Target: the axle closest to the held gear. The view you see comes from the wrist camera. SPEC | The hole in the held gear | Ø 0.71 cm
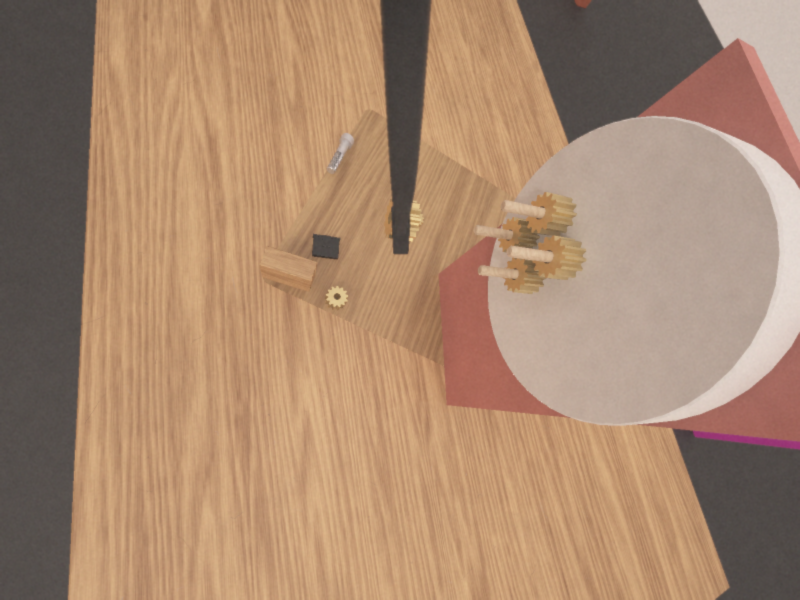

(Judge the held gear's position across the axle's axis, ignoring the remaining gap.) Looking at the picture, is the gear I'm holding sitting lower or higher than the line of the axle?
lower
